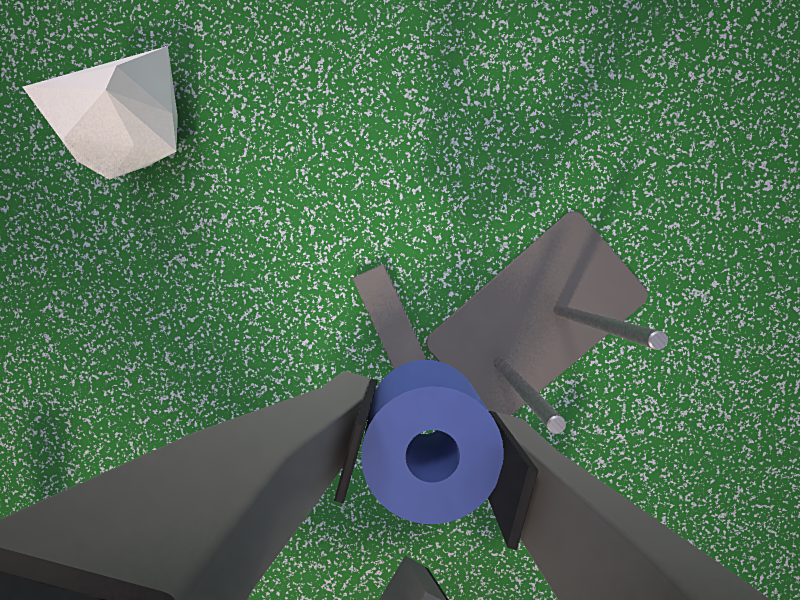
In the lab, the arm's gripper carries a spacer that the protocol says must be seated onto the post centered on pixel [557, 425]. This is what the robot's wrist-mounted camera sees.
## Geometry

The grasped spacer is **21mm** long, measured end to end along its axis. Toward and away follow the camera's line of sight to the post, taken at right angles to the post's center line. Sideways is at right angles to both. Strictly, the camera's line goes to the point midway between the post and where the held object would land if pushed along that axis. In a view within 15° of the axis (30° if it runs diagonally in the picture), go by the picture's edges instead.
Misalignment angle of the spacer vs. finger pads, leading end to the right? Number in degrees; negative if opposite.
-2
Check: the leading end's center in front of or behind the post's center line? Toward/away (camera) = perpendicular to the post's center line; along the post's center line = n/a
in front
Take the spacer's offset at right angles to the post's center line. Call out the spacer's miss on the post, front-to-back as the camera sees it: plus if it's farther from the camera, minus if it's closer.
-27.2 mm
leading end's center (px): (424, 413)
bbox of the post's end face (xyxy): [549, 417, 565, 433]
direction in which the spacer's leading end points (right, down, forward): [-0.02, -0.06, 1.00]
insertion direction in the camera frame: [0.02, -0.07, 1.00]
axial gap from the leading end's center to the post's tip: 8.0 mm
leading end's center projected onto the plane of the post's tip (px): (423, 401)
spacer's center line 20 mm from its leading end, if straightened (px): (428, 454)
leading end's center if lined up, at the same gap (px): (570, 439)
